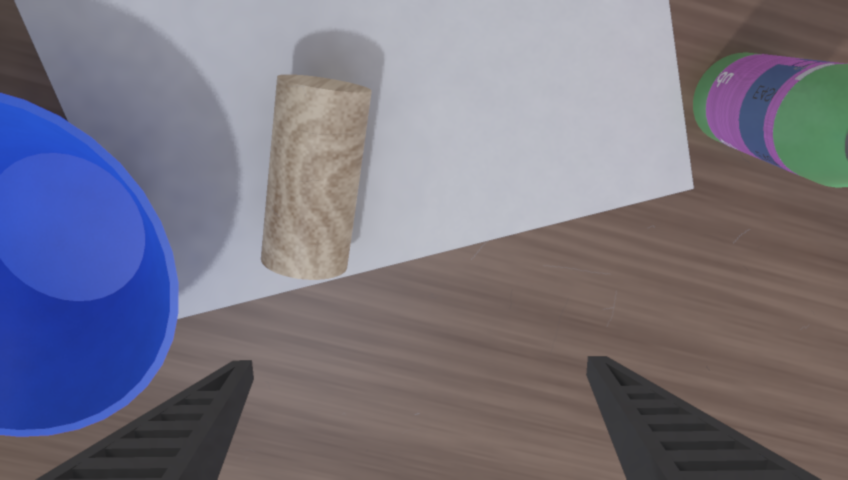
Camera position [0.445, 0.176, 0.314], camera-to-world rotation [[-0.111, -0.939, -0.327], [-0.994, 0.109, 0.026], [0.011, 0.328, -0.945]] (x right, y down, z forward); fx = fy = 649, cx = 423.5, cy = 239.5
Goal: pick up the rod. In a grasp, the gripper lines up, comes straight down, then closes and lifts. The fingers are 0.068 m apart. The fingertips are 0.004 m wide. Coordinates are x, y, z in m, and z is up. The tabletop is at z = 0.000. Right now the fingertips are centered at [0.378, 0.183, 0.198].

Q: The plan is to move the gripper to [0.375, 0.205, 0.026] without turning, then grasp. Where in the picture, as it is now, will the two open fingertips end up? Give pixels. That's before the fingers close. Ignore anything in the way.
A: [296, 183] and [445, 182]

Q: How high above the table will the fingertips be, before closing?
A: 0.026 m

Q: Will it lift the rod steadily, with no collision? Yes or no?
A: No

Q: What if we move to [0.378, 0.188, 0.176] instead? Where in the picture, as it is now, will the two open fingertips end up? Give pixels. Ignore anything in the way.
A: [255, 323] and [544, 320]

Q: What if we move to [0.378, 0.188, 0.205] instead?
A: [218, 389] and [568, 385]

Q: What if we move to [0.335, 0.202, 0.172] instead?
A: [236, 466] and [495, 463]

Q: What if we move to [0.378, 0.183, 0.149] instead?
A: [295, 277] and [542, 274]
